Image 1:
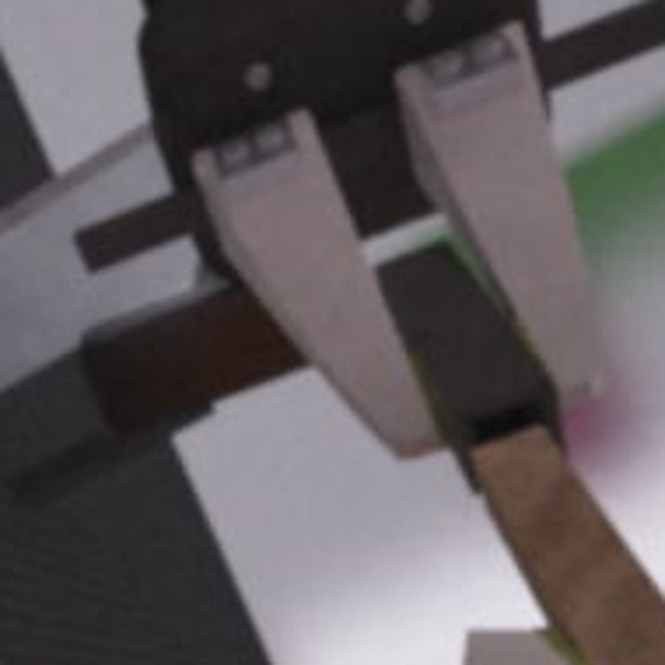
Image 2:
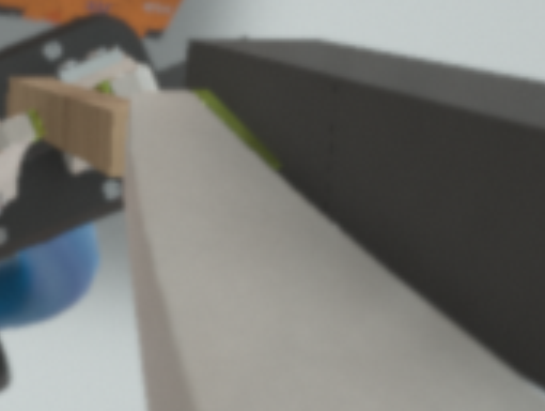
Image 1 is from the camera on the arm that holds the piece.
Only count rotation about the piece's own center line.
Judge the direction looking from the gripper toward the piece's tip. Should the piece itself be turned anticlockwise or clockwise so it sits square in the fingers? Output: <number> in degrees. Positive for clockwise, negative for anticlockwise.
23
